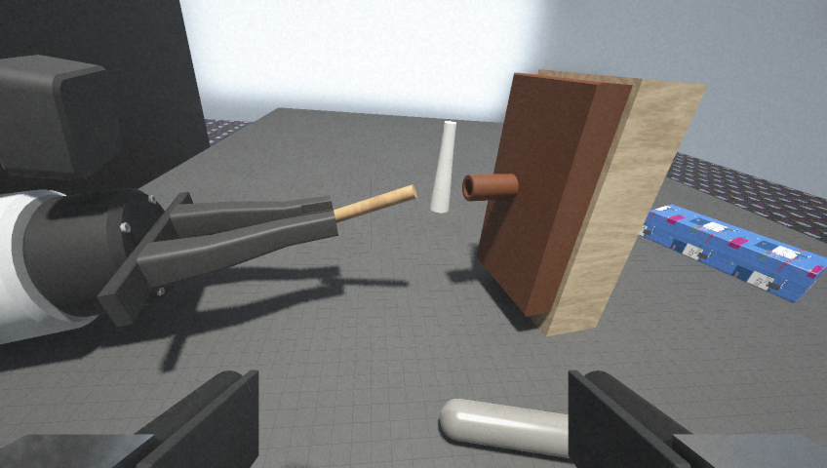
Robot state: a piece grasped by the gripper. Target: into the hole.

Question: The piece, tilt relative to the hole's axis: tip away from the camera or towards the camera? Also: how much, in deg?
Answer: 30° towards
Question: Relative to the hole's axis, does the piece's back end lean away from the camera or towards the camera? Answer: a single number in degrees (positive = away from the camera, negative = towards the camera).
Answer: 30
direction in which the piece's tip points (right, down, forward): [0.93, -0.26, -0.25]
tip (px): (414, 191)
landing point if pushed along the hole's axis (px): (468, 189)
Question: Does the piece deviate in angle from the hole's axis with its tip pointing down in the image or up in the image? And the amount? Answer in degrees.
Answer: 15° up
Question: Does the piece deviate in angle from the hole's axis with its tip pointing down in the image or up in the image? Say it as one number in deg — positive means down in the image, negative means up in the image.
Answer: -15
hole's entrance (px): (467, 188)
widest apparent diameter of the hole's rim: 15 px
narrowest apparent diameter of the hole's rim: 7 px
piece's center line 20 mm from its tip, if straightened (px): (379, 192)
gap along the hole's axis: 34 mm
